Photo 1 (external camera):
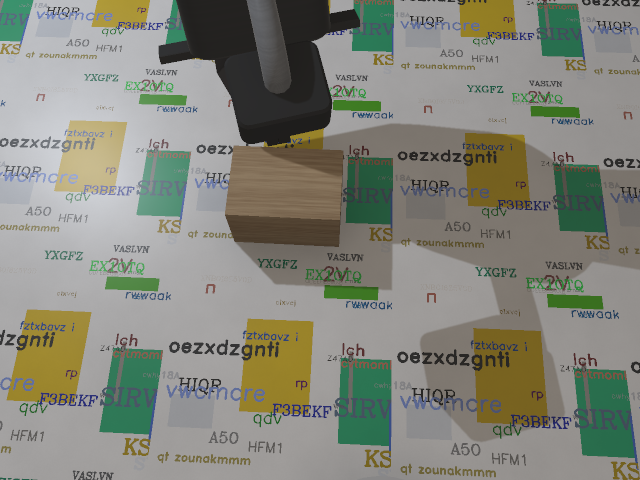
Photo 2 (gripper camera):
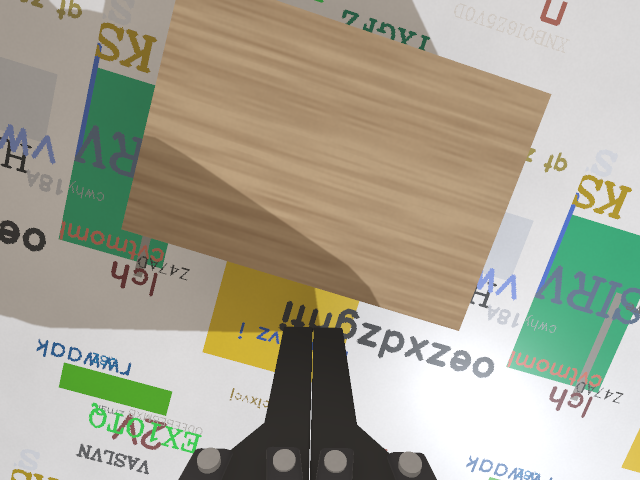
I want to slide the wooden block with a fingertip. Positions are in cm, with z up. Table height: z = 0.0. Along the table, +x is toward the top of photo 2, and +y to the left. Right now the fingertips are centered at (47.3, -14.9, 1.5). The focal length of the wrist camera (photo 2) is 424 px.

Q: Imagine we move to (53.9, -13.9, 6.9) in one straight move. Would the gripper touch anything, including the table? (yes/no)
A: yes

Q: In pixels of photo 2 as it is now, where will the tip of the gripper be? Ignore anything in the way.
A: (240, 79)

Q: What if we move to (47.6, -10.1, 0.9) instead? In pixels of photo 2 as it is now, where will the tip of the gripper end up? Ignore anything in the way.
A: (155, 334)

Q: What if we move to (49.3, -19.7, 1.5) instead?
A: (478, 284)

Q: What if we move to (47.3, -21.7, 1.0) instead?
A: (530, 341)

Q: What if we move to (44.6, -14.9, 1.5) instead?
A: (312, 430)
